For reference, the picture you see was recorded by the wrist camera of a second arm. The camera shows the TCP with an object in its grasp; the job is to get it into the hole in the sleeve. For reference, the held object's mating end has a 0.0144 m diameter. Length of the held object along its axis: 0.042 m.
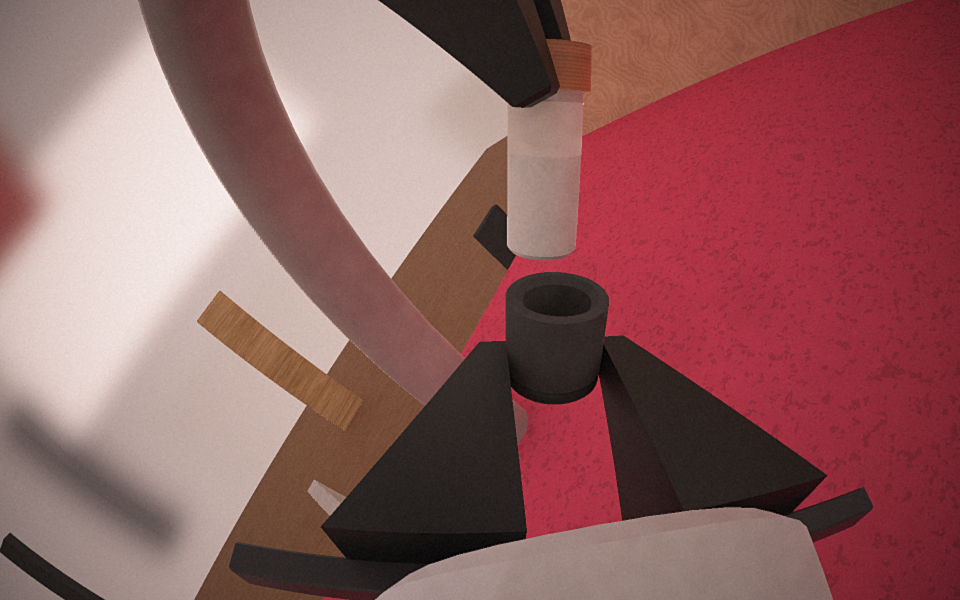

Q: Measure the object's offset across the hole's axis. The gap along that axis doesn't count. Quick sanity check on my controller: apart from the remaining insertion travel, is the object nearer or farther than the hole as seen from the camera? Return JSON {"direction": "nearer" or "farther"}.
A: {"direction": "nearer"}
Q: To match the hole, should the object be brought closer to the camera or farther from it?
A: Farther
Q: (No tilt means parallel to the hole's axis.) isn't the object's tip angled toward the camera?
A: yes
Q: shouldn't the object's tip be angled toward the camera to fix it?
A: no
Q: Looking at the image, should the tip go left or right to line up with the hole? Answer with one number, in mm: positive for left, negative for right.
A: -4
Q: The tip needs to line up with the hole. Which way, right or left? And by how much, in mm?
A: 4 mm right
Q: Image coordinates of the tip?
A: (541, 249)
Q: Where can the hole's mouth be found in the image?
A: (557, 294)
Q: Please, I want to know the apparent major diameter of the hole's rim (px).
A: 69
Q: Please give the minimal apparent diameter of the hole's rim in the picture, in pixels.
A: 34
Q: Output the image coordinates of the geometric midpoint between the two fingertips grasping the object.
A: (554, 100)
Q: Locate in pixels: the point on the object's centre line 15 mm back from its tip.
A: (543, 178)
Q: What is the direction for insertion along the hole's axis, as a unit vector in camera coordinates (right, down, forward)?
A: [0.03, 0.87, 0.49]
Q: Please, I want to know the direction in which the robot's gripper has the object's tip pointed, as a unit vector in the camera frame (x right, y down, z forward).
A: [0.01, 0.89, 0.45]
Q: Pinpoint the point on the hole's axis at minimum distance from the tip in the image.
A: (560, 246)
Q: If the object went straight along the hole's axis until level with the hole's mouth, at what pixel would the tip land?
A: (539, 297)
